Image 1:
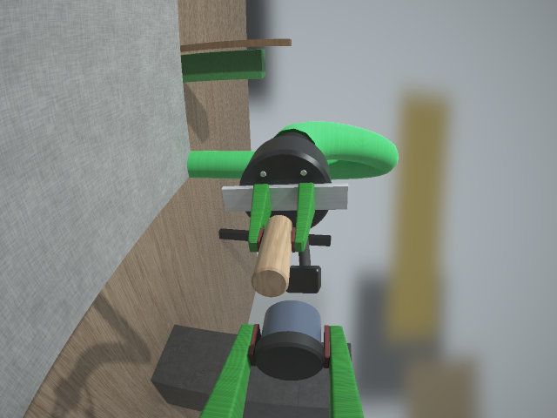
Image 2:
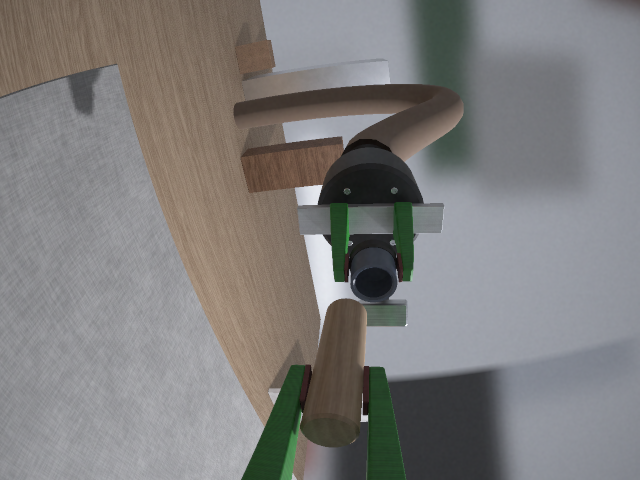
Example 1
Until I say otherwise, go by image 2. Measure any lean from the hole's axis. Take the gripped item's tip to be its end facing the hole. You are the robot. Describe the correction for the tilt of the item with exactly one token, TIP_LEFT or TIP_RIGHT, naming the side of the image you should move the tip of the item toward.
TIP_LEFT

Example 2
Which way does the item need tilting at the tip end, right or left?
Left

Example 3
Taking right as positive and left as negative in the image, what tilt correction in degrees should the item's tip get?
-2°

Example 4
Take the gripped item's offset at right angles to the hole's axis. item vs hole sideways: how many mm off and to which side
13.7 mm, left

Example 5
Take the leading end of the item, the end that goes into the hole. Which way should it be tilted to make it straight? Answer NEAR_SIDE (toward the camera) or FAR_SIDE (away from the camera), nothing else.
NEAR_SIDE

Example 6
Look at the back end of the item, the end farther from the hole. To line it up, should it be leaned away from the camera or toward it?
Away

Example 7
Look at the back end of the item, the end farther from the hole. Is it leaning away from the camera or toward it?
Toward it
